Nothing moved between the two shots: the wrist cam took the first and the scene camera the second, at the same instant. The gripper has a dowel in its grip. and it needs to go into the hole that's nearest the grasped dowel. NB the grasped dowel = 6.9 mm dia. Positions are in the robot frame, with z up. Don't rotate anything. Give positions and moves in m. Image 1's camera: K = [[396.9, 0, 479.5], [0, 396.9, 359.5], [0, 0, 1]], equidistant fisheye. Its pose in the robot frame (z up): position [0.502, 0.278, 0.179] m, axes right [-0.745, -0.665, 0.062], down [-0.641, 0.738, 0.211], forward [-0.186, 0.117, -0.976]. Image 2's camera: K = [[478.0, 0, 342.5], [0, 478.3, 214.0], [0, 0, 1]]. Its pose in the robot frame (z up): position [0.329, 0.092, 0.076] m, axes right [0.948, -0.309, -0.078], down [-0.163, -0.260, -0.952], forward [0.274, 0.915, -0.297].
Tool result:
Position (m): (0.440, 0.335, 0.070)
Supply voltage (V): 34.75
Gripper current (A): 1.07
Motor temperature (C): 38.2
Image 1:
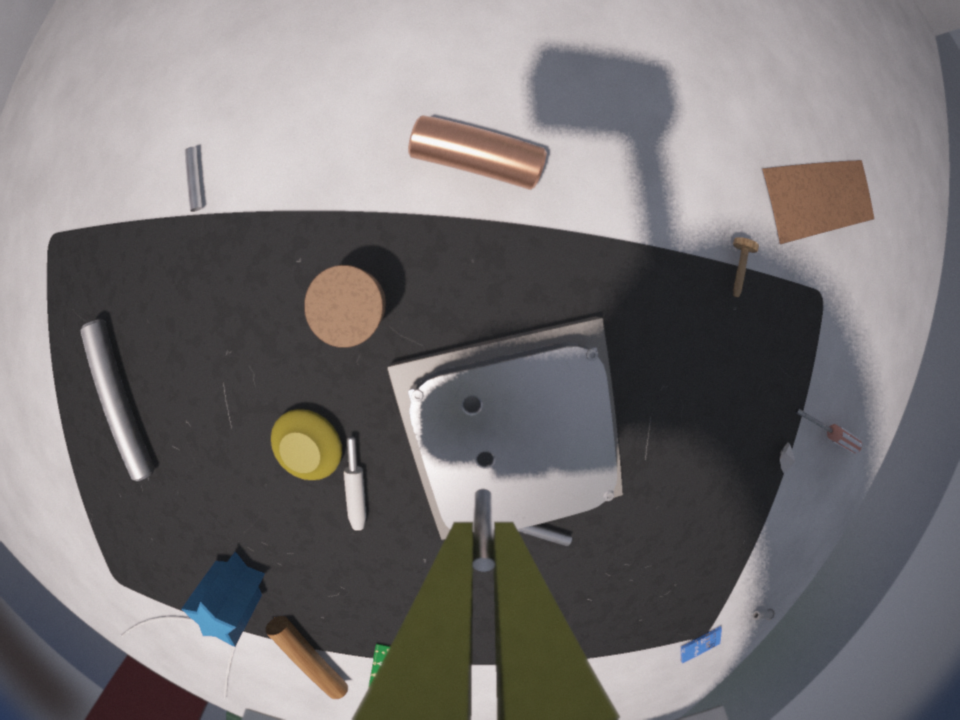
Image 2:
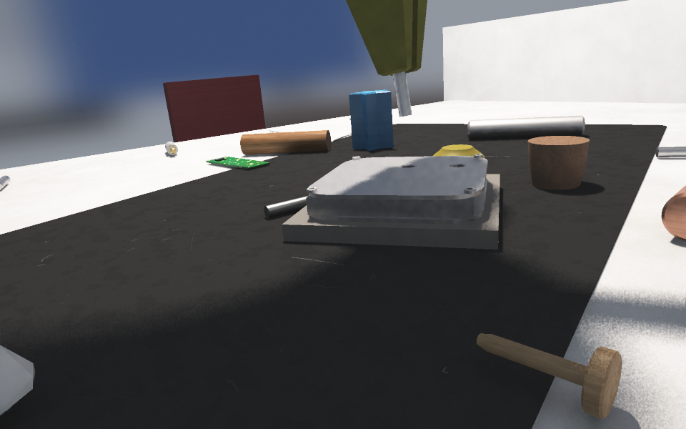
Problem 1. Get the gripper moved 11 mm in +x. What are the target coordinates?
(0.451, 0.335, 0.070)
